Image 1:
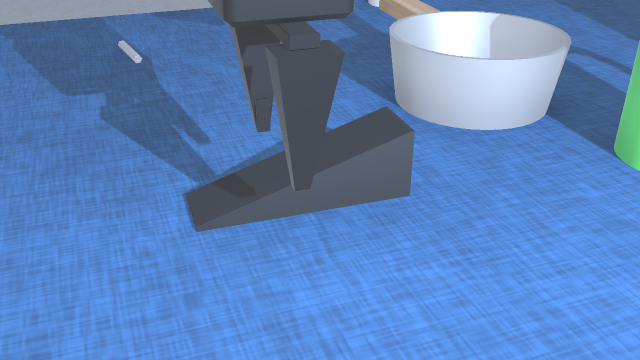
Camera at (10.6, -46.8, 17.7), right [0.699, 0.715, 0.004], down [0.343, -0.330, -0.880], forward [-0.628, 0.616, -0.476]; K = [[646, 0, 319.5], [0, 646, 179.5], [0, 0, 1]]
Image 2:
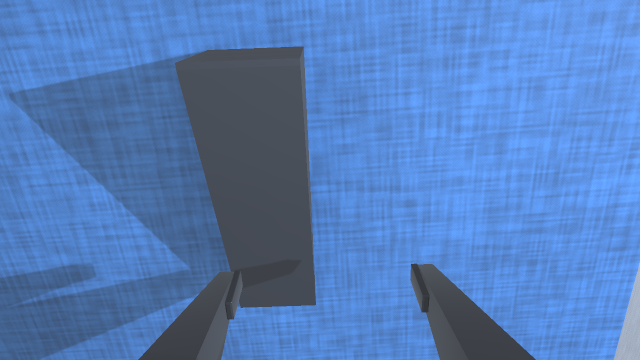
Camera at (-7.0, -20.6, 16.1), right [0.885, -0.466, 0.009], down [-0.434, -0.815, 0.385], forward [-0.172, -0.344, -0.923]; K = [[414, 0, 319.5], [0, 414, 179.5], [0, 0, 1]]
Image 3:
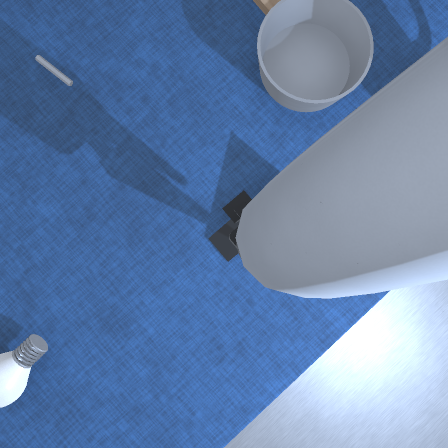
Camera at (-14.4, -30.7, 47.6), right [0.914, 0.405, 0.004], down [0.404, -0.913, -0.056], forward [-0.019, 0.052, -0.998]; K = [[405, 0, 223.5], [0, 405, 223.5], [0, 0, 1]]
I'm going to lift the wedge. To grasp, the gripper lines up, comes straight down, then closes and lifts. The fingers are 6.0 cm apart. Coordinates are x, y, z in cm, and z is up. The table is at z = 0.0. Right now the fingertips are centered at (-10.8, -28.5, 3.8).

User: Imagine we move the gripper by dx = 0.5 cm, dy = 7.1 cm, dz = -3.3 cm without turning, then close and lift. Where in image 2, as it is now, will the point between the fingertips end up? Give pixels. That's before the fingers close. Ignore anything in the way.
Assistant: (248, 73)

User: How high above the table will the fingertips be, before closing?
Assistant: 0.6 cm

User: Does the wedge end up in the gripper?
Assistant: Yes.

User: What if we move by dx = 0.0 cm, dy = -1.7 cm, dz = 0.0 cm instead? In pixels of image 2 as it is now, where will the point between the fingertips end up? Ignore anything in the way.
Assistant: (347, 308)

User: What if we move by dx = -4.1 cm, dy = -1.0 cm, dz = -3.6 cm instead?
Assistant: (254, 279)

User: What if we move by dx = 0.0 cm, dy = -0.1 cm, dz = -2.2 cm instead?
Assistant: (325, 244)
